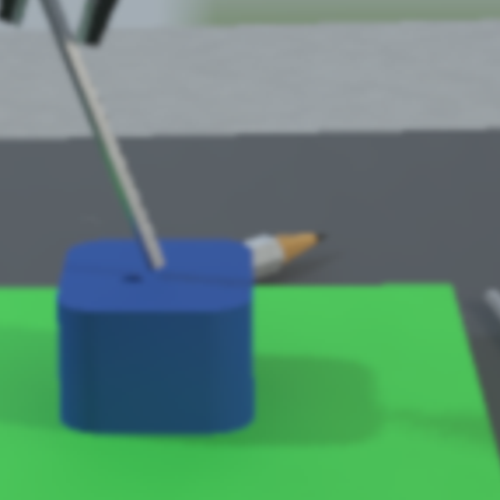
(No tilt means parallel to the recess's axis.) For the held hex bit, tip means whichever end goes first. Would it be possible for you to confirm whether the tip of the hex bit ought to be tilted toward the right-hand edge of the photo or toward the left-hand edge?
It ought to be tilted toward the left-hand edge.
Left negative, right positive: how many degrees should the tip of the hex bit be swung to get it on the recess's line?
-20°
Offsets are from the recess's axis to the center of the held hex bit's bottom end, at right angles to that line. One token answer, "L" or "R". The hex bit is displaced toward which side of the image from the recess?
R
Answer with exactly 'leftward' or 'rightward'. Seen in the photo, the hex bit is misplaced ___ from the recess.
rightward
